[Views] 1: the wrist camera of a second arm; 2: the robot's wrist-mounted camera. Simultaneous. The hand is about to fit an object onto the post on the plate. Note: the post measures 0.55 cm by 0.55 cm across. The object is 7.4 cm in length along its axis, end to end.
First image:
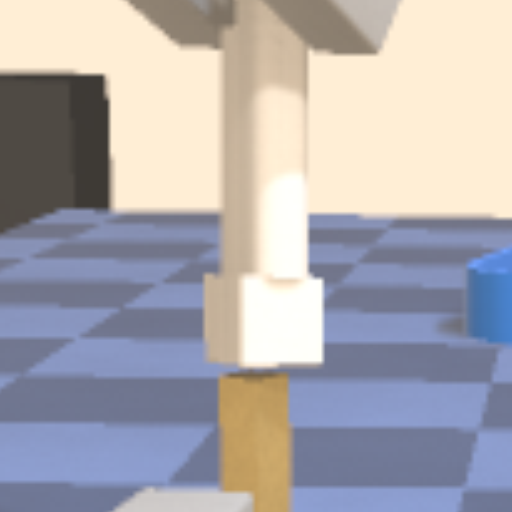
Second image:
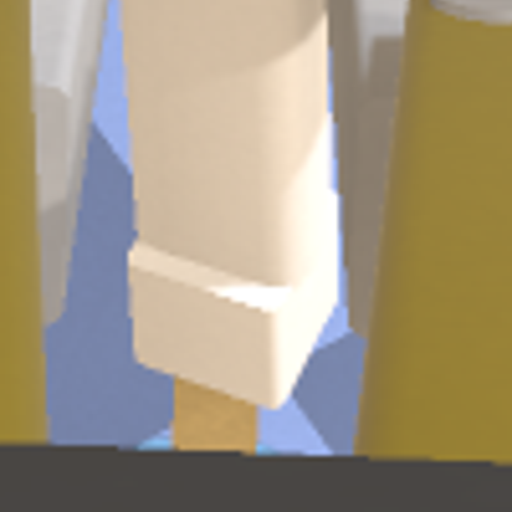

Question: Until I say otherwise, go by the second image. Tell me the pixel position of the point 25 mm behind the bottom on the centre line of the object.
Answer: (225, 59)

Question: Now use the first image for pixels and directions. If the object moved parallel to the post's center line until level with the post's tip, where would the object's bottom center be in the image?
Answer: (263, 375)

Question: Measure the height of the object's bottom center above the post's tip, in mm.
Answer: 1 mm

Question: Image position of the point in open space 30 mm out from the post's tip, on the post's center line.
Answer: (246, 106)

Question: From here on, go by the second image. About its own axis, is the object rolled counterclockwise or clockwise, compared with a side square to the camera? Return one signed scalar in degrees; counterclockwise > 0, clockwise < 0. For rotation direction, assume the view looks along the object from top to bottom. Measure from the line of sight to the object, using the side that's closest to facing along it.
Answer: -26

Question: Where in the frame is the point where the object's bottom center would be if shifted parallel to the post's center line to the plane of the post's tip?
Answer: (236, 339)

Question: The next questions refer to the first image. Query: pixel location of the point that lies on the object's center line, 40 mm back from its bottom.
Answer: (263, 4)

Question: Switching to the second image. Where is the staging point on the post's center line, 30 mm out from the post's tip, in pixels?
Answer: (231, 60)

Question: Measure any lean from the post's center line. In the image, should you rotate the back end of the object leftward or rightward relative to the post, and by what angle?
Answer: Rightward, 3°

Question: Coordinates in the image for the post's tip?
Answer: (218, 345)

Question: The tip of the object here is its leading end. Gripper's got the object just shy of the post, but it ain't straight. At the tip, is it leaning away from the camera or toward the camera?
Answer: Toward

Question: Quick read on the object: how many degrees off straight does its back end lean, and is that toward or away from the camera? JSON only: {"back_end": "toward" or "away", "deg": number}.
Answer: {"back_end": "away", "deg": 6}

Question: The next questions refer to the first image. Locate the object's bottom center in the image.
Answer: (263, 364)

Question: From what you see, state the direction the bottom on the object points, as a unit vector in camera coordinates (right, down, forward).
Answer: [-0.02, 0.99, 0.12]

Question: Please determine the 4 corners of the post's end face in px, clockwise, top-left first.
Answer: (218, 375), (252, 368), (288, 374), (255, 380)

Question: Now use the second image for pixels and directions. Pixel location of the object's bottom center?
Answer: (237, 328)

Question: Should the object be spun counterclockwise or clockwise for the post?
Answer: Counterclockwise

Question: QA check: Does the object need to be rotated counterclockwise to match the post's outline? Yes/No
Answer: Yes

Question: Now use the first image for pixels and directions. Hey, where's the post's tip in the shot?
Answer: (253, 374)
